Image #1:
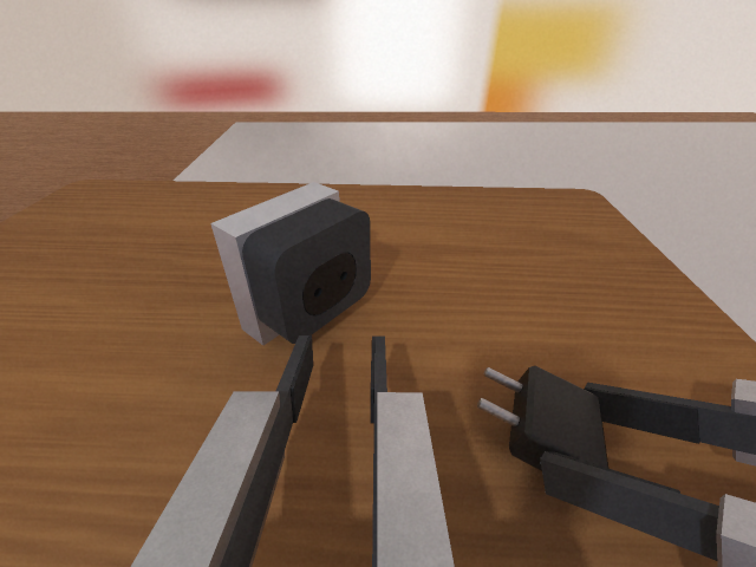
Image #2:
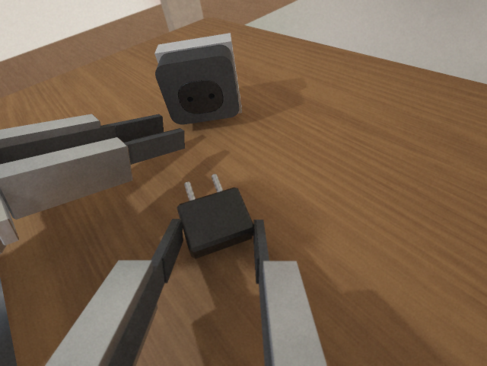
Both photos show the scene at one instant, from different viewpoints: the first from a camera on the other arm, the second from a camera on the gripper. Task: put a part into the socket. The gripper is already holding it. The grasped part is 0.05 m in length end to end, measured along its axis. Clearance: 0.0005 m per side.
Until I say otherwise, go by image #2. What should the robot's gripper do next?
Swing the part's tail end 19.9° left and 9.6° towards the camera, pivoting on its tip. Turn it 7.5° counterclockwise, as seen from its tail end. Shift the part 5 mm left and 11 mm towards the camera. Then push it straight in.
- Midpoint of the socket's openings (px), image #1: [331, 284]
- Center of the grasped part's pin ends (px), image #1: [482, 385]
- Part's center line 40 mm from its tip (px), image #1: [572, 431]
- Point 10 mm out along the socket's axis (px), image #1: [345, 291]
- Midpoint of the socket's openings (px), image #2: [200, 97]
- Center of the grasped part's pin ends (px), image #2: [200, 179]
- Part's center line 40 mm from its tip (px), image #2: [219, 230]
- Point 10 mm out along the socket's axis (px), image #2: [200, 103]
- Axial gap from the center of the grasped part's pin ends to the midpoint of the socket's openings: 89 mm
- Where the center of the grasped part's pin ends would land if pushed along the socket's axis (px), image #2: [205, 109]
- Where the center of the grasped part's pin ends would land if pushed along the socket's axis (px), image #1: [334, 300]
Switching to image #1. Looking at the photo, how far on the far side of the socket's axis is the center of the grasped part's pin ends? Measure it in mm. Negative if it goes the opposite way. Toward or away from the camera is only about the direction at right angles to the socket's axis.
10
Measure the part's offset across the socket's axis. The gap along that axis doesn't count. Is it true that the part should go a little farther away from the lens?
No
